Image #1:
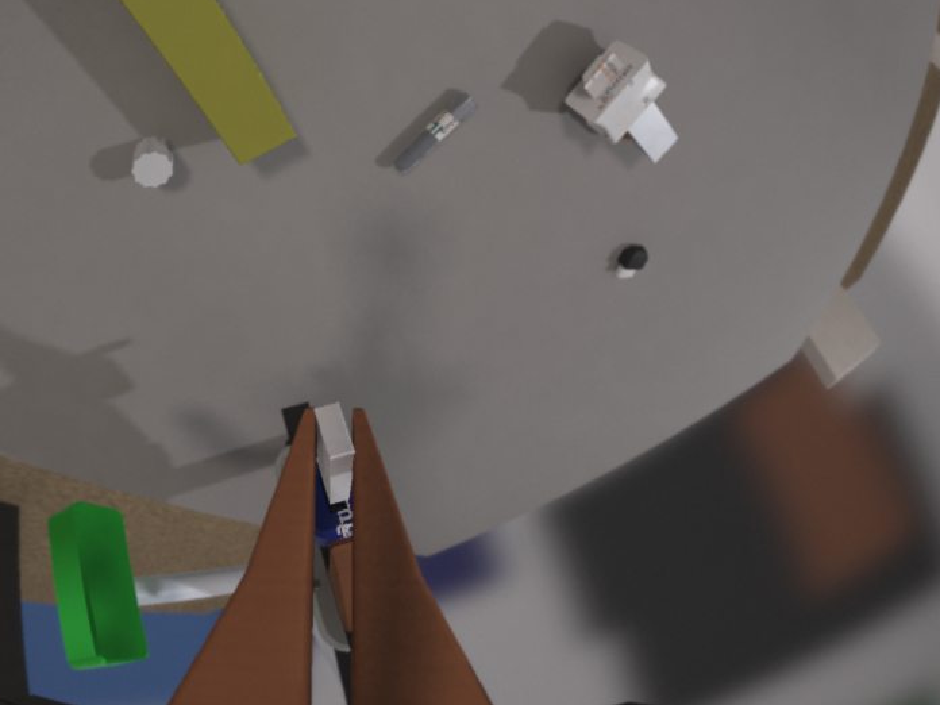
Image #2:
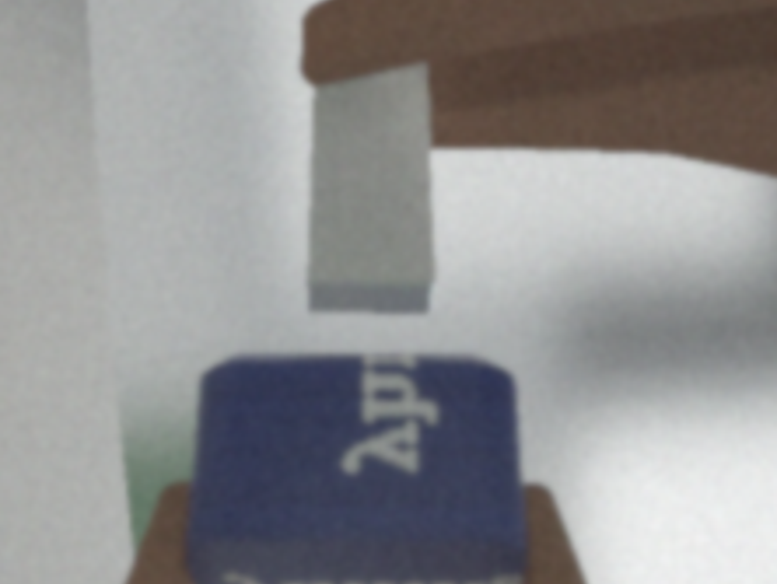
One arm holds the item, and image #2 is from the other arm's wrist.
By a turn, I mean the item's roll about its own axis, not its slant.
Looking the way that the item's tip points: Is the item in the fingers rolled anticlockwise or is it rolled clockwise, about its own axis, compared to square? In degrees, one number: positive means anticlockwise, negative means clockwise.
17
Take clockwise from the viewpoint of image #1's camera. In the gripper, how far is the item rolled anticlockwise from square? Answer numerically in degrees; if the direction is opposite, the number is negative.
17
